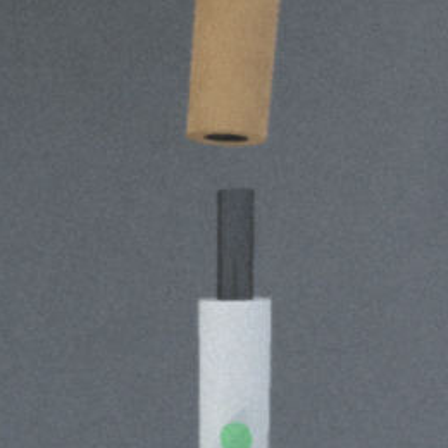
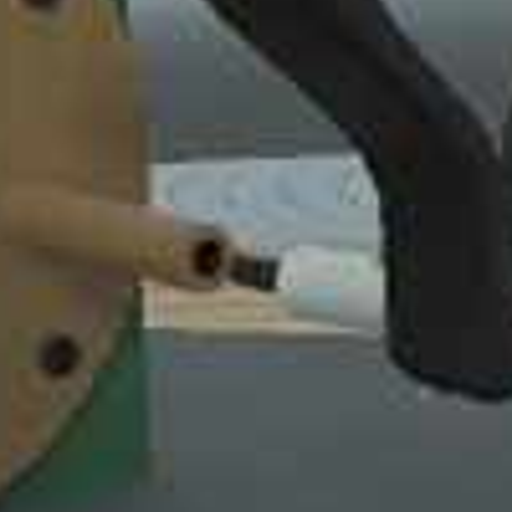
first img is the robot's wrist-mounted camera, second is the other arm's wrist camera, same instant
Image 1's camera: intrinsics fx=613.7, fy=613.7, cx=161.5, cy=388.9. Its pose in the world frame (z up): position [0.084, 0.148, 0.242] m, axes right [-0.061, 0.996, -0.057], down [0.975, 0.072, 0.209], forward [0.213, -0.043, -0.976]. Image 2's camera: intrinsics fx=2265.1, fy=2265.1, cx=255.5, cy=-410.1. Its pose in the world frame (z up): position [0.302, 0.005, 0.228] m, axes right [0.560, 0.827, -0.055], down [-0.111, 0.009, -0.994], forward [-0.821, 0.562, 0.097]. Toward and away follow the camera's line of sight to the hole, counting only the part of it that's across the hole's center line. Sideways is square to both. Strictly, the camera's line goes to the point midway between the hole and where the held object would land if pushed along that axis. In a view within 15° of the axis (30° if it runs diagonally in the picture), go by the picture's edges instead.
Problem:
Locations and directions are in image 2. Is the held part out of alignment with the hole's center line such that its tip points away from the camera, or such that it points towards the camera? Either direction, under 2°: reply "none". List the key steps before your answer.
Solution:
If it were straight, the held part would be seen about 35° from end-on
It's seen about 39° from end-on
Its rear end leans 39 - 35 = 4° away from the camera, so its tip points towards the camera
=> Towards
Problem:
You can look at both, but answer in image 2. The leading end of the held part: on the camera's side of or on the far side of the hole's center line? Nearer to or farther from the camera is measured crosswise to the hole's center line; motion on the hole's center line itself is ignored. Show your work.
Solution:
Image 2: tip at x=241, y=269, hole at x=207, y=259
Image 1: tip at x=235, y=190, hole at x=226, y=138
Let g be the gap along the axis, d the offset away from image 2's camera, and s the offset downward in image 2
s ≈ 0.2 mm
In image 2 it looks 4.1 mm out along the axis: 0.56 g + 0.83 d = 4.1
In image 1 it looks 5.0 mm out along the axis: 0.98 g + 0.06 d + 0.17 s = 5.0
Solving: g = 5.0 mm, d = 1.6 mm
=> Far side
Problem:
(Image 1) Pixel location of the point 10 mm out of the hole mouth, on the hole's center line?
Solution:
x=218, y=238
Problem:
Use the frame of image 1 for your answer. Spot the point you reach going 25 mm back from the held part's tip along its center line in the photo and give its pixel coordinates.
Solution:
x=234, y=421
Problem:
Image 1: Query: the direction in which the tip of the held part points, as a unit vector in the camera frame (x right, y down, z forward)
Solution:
[-0.02, -0.98, -0.21]
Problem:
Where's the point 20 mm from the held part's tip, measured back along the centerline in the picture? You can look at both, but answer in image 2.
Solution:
x=354, y=291
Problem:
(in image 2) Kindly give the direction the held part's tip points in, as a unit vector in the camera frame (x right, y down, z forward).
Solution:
[-0.62, 0.11, 0.77]
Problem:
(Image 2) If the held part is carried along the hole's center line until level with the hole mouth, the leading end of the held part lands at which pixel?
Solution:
x=217, y=263
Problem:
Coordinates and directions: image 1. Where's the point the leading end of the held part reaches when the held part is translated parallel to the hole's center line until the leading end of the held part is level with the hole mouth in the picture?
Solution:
x=239, y=140
